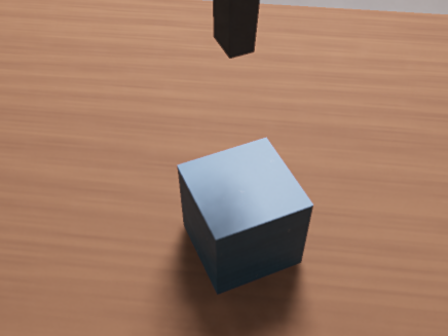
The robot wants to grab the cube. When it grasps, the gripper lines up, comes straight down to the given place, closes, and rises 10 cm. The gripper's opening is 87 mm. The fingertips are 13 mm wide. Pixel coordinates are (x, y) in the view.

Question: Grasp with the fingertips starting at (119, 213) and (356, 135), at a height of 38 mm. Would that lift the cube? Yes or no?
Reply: No
